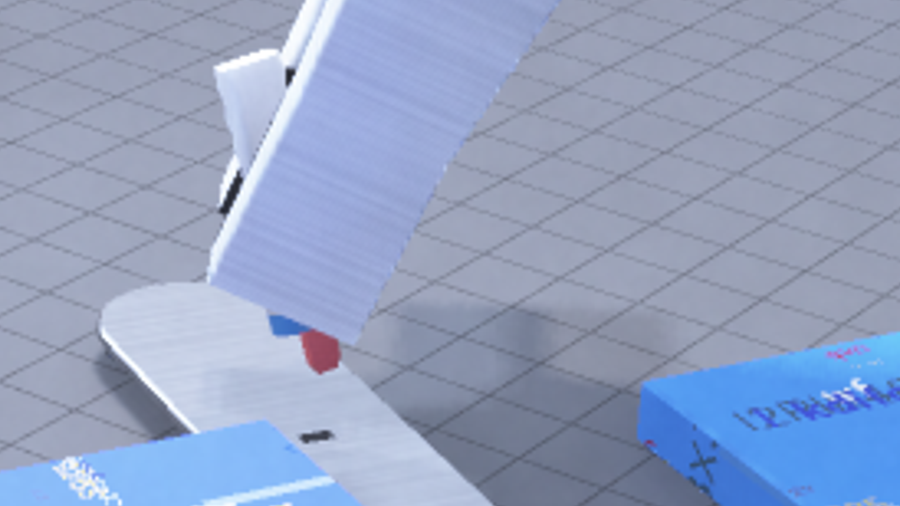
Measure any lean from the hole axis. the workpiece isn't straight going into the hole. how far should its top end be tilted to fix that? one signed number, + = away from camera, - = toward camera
-8.5°
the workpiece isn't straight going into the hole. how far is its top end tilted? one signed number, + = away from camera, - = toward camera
+8.5°
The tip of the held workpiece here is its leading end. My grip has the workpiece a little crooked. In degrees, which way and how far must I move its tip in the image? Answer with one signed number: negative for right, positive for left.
16.6°
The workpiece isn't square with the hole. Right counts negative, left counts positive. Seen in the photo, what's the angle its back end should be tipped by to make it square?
-16.6°
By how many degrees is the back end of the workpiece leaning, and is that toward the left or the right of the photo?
16.6°, toward the left.
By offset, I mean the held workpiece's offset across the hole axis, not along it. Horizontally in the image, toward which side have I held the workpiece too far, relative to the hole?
The right.
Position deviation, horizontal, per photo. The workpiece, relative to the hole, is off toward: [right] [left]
Right
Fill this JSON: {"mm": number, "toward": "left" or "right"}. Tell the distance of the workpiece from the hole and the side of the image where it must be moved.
{"mm": 0.8, "toward": "left"}
